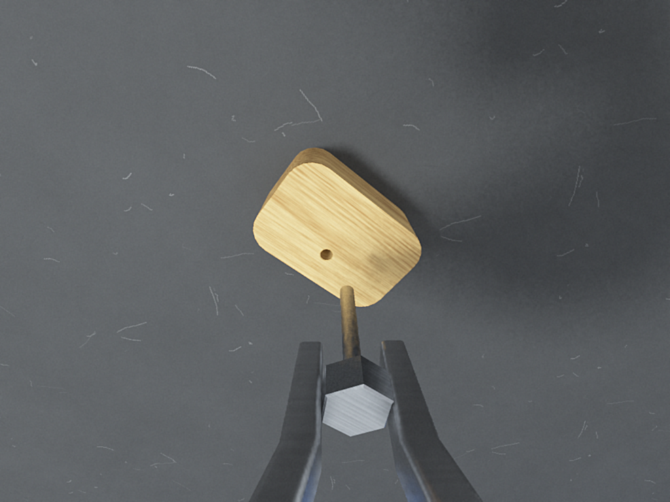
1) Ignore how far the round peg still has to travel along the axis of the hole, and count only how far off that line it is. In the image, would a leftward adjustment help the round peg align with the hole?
Yes

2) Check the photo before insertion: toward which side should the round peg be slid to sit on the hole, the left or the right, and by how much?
The left, 7.6 mm
